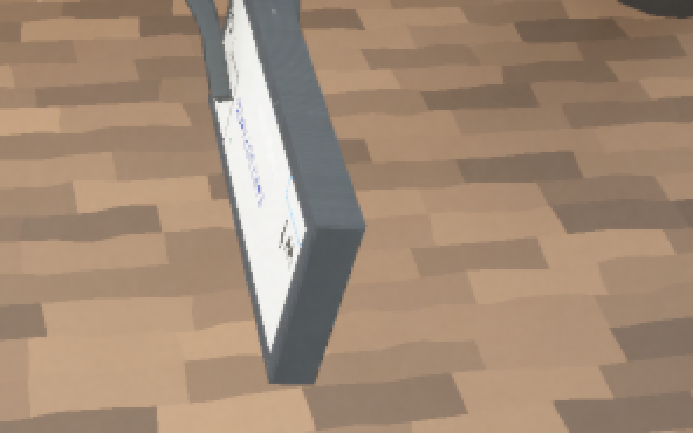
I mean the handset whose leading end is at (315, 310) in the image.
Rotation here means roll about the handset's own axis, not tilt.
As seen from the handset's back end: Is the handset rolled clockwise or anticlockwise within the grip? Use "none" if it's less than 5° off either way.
anticlockwise

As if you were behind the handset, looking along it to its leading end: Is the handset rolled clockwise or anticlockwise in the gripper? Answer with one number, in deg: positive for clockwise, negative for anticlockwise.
-17

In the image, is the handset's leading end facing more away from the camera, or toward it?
toward

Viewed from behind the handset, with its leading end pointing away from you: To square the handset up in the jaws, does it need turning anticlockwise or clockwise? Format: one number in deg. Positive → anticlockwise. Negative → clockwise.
-17

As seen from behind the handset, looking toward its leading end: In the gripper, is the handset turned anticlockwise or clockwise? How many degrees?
anticlockwise, 17°
